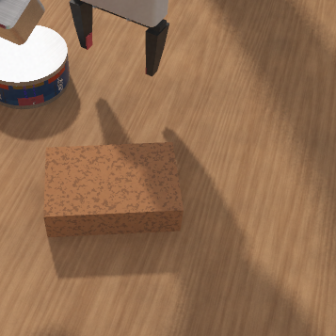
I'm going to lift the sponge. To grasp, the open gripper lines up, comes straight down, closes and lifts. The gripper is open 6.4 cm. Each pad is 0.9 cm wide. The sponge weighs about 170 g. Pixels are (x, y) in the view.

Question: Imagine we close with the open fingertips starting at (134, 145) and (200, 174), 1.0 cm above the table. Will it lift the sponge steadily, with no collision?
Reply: No.
